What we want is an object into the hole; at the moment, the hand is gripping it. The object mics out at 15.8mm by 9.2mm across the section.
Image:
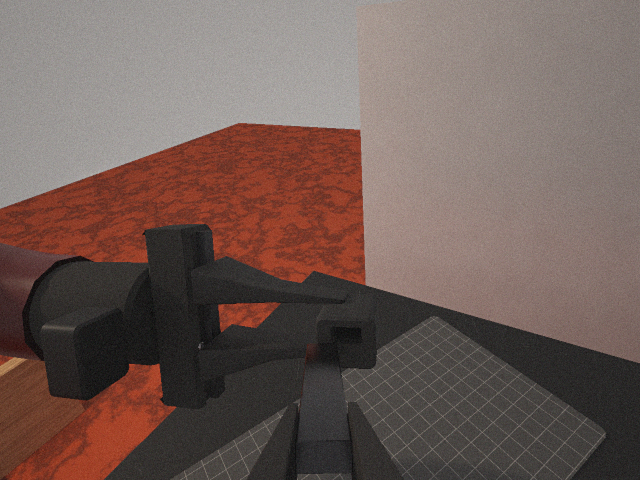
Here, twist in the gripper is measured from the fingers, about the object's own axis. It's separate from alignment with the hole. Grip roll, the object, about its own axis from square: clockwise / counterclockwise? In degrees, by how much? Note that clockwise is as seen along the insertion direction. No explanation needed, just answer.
0.0 degrees
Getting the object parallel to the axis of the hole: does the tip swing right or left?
right
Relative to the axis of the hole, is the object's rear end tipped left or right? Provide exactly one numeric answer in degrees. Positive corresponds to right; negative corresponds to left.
+7.4
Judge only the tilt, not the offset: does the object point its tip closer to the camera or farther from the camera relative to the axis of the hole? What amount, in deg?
farther, 11.8 degrees
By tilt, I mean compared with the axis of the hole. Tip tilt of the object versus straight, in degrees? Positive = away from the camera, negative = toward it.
+11.8°
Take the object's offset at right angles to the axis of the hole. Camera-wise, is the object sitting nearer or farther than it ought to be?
farther
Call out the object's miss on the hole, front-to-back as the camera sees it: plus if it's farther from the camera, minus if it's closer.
+12.3 mm
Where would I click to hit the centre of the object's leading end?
(322, 351)
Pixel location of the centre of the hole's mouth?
(346, 336)
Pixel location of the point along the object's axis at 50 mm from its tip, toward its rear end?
(322, 390)
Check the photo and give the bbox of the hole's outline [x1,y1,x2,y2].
[330, 326, 361, 345]
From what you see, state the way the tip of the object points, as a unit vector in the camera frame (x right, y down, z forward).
[0.00, 0.00, 1.00]
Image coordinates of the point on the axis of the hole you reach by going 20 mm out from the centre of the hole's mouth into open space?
(341, 353)
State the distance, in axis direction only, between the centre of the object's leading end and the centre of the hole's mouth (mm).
2.1 mm
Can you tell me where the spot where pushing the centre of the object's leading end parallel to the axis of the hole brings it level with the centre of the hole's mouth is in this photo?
(322, 349)
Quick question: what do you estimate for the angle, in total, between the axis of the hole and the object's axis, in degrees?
13.9 degrees
